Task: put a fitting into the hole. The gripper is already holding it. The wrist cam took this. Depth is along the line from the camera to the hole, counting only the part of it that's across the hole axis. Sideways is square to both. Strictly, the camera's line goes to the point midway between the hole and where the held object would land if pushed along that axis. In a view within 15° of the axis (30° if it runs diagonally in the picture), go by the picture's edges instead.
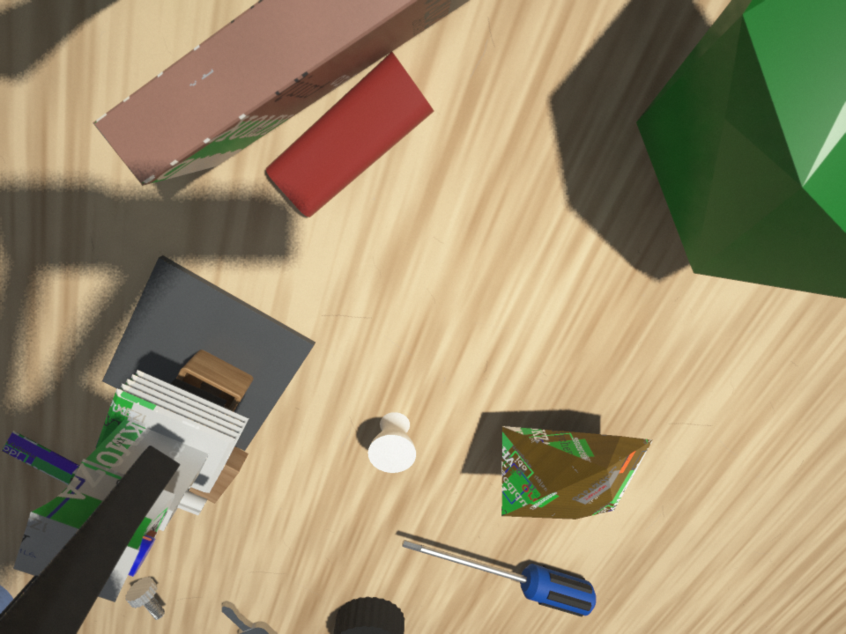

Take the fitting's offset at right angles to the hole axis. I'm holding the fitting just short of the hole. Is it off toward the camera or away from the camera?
It's off toward the camera.
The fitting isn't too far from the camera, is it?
No, it isn't.
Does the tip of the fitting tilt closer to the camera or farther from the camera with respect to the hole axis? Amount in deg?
0°
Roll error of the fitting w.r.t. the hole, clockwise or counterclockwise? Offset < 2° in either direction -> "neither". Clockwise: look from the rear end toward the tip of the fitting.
Counterclockwise
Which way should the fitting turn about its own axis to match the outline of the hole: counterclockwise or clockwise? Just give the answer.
Clockwise
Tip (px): [193, 407]
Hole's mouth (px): [199, 404]
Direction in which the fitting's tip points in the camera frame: [0.00, -0.41, 0.91]
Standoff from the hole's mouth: 6 mm
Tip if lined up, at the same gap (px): [193, 412]
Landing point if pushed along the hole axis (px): [200, 399]
